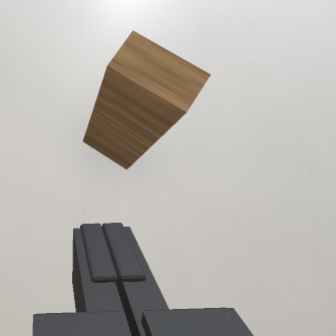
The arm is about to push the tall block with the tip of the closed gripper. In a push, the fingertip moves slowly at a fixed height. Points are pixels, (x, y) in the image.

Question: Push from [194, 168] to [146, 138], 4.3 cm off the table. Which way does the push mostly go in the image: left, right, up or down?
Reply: left

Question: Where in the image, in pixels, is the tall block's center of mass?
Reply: [129, 117]

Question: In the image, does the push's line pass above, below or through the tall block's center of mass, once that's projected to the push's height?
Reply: Through it

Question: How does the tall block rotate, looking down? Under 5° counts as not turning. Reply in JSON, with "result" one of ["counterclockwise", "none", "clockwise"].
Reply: {"result": "none"}
